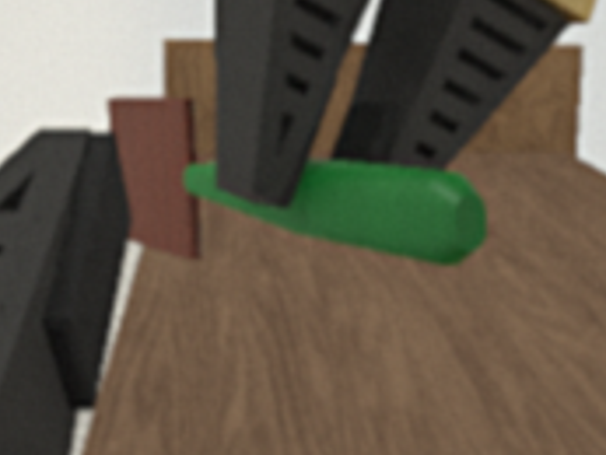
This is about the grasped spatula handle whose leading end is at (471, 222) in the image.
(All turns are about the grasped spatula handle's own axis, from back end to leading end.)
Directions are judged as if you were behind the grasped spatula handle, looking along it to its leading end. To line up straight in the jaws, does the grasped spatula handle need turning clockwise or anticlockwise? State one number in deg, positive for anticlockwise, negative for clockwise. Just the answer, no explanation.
+27
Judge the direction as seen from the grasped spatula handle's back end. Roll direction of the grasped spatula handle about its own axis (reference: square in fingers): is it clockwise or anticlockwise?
Clockwise
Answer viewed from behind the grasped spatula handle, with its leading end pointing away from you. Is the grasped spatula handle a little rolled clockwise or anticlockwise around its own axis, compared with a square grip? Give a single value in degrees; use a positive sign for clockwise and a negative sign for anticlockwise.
+27
